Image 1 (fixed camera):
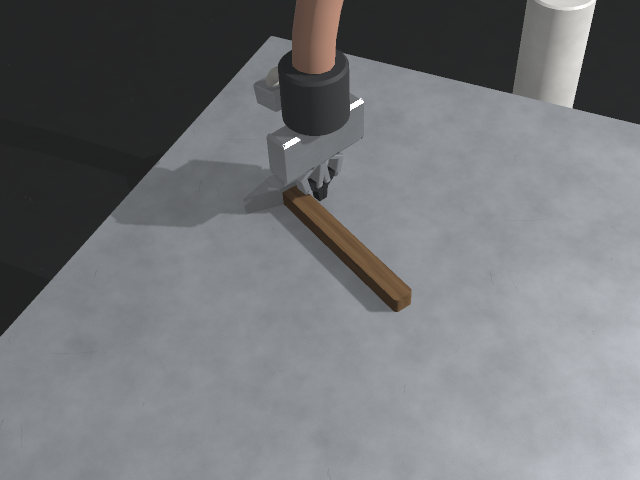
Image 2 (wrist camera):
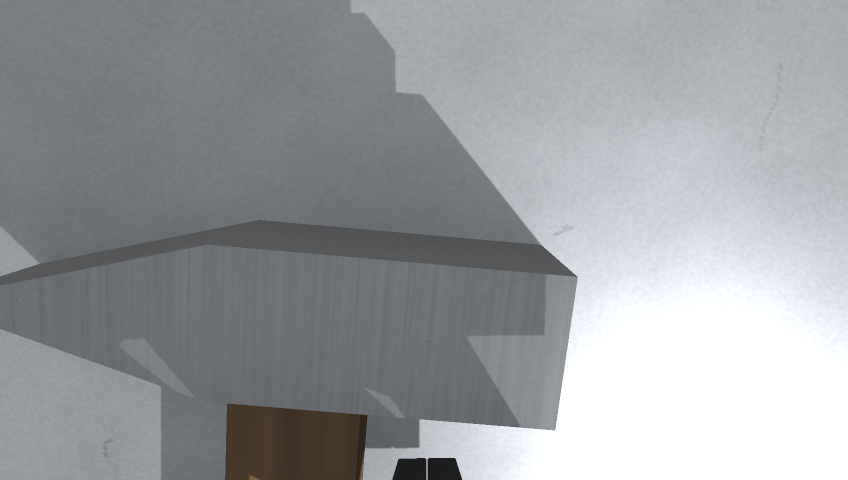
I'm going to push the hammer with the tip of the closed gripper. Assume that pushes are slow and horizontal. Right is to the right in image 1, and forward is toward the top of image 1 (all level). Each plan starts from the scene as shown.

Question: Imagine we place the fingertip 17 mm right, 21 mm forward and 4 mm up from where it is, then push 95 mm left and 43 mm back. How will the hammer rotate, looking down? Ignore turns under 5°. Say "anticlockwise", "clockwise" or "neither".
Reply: clockwise

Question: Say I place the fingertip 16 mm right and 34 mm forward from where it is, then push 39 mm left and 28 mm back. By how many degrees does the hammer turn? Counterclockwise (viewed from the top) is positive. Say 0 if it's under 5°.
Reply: 0

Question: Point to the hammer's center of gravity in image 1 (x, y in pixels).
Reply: (293, 191)
